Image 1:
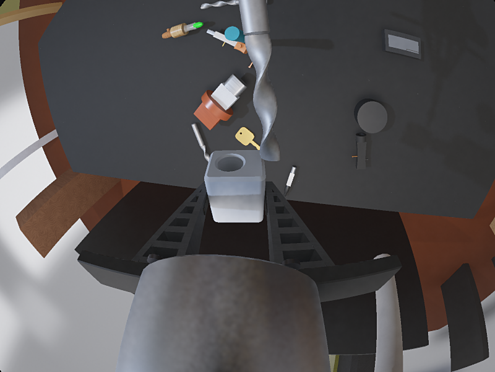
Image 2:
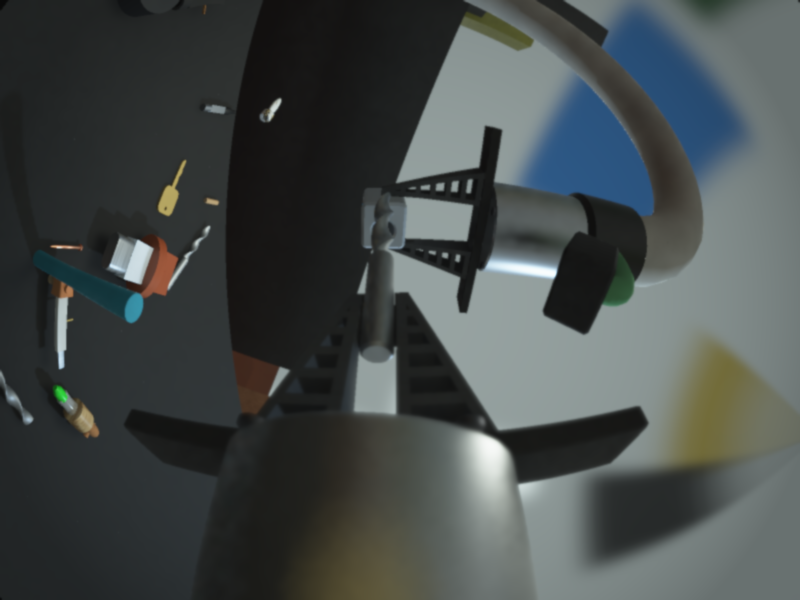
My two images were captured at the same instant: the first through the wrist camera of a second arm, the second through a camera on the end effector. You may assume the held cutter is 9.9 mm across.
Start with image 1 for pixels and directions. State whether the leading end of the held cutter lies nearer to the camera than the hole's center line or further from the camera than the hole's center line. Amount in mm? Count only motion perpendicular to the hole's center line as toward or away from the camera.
nearer, 0.3 mm
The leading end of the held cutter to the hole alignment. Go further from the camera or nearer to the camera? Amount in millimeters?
further, 0.3 mm
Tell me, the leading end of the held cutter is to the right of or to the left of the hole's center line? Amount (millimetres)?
right, 19.7 mm
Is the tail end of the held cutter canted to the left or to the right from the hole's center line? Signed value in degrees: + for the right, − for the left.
-7
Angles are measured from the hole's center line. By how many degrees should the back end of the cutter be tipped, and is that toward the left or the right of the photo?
7°, toward the right.
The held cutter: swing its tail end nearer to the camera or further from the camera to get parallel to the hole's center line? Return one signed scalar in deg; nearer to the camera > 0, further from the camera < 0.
2
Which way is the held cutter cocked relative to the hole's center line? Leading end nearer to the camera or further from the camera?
nearer
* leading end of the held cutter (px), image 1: (270, 158)
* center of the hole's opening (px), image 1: (230, 162)
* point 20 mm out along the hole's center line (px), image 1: (226, 124)
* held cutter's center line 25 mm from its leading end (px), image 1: (265, 108)
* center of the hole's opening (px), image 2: (383, 231)
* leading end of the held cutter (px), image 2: (384, 199)
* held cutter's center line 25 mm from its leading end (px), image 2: (383, 221)
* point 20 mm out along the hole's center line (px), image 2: (383, 246)
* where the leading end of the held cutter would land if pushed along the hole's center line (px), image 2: (384, 198)
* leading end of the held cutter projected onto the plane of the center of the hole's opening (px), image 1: (270, 161)
